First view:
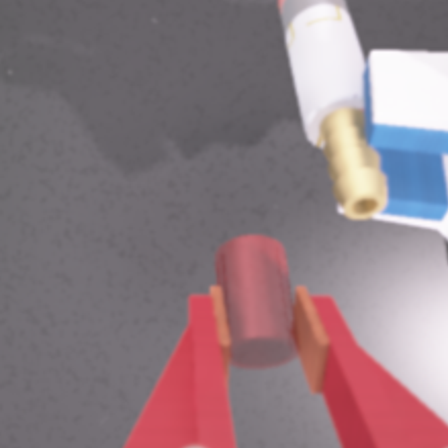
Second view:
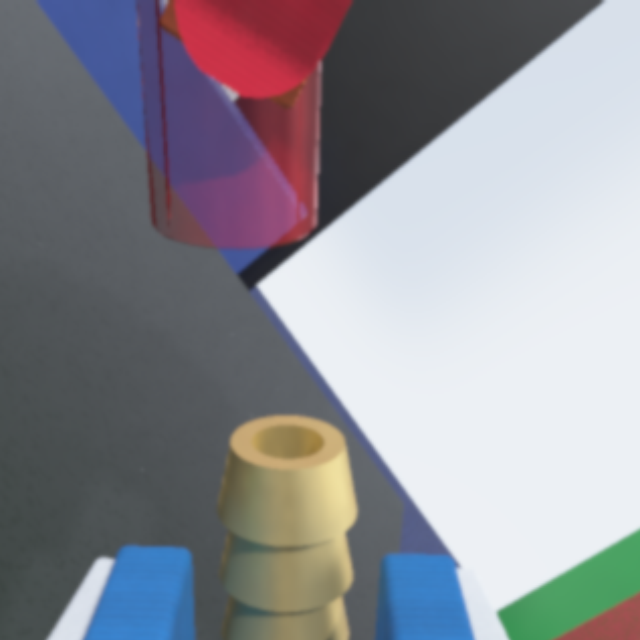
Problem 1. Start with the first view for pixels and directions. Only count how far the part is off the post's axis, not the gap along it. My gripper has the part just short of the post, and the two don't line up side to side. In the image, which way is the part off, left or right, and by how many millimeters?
Left, 28.3 mm
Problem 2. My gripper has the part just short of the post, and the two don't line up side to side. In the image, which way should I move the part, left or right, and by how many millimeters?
Right, 28.3 mm
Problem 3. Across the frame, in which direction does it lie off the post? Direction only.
left
